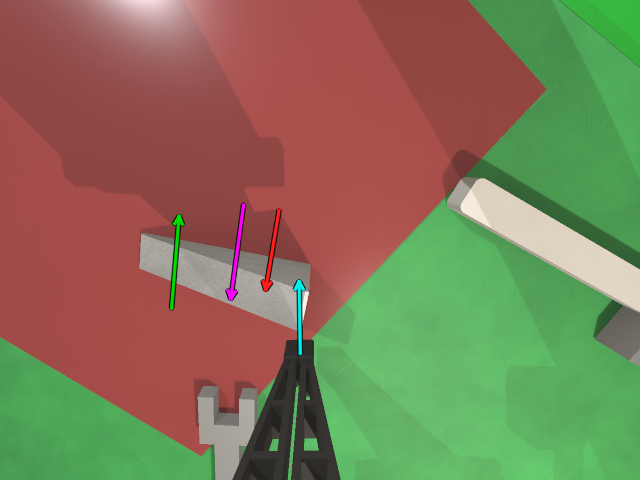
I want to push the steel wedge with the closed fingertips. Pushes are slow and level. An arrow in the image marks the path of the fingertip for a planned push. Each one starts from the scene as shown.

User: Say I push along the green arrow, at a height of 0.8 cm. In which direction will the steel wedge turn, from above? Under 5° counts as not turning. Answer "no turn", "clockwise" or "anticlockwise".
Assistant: clockwise

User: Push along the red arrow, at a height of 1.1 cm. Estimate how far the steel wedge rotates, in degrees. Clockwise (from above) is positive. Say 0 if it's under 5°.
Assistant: 26
